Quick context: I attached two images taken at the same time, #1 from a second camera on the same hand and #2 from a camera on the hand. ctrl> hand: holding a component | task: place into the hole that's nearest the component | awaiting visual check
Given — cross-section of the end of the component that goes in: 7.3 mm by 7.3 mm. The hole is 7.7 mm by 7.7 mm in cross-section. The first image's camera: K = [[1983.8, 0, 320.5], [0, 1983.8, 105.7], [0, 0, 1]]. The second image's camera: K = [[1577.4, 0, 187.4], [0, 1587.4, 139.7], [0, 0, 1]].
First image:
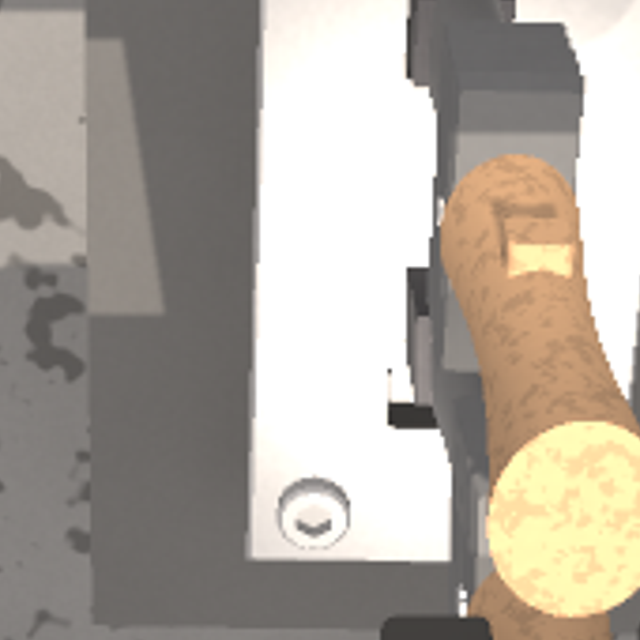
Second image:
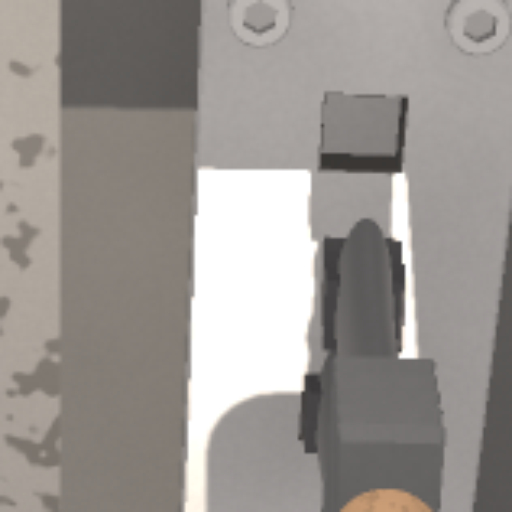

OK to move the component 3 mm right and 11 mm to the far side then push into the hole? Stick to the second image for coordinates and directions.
Not yet. That move goes the wrong way. Tilt the component's rear end 2° right, pivoting on its leading end. Move the component 3 mm right and 11 mm to the near side. Then push it straight in.

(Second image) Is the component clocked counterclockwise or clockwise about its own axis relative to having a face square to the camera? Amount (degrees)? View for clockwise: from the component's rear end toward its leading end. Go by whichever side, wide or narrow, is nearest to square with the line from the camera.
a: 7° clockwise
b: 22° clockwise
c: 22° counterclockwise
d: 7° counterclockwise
a
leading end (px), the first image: (452, 305)
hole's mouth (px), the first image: (437, 386)
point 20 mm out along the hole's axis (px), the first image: (457, 527)
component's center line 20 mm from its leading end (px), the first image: (487, 441)
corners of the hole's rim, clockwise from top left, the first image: (392, 343), (487, 345), (481, 427), (388, 426)
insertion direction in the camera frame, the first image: [-0.02, -0.38, 0.92]
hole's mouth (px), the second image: (363, 134)
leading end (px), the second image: (360, 270)
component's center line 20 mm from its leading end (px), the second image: (370, 387)
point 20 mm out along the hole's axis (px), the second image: (382, 227)
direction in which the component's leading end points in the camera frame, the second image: [0.06, -0.41, 0.91]
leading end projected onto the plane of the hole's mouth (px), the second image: (354, 237)
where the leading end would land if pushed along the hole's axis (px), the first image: (445, 264)

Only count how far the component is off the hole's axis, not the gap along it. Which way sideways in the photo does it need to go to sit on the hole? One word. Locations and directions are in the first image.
left

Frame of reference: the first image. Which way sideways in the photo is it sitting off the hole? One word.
right
